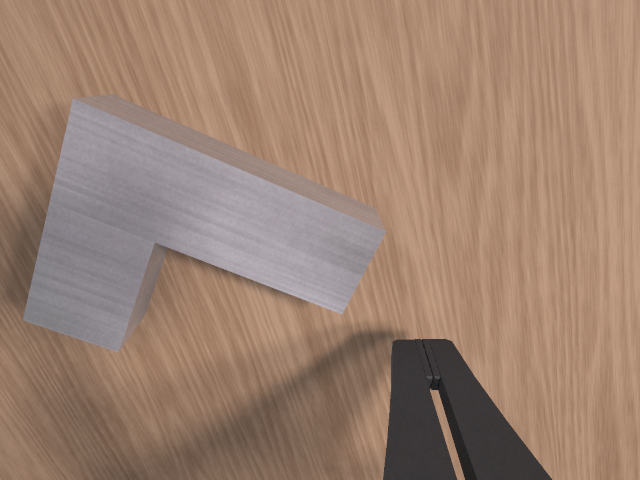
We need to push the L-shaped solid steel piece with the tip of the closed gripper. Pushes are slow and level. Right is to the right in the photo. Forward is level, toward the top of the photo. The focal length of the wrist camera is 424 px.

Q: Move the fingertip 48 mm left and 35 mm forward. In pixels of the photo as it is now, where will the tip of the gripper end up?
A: (254, 236)

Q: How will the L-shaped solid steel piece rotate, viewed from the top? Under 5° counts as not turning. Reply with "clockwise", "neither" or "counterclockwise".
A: counterclockwise

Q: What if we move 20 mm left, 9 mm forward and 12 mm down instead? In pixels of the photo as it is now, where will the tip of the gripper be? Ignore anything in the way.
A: (351, 297)
